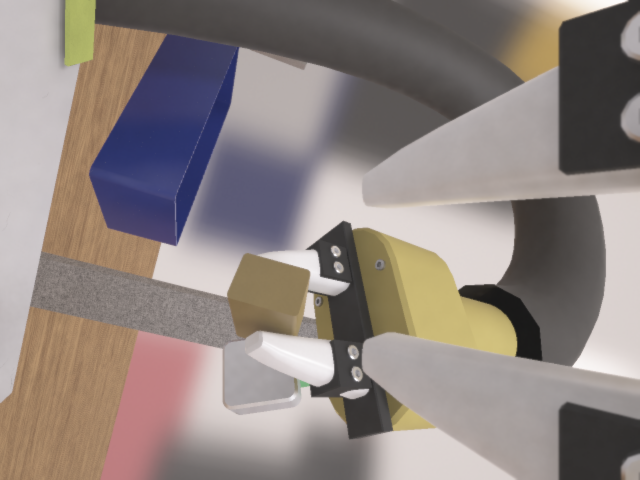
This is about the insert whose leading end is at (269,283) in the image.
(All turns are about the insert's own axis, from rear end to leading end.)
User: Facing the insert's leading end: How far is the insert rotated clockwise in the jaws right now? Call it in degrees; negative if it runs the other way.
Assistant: 22
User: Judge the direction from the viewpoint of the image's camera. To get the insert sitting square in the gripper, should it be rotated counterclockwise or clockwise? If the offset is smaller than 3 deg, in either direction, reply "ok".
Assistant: counterclockwise
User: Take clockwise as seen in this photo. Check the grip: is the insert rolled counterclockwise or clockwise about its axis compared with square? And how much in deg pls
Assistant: clockwise, 22 deg
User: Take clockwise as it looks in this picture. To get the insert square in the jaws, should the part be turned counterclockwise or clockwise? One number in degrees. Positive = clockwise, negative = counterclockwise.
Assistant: -22
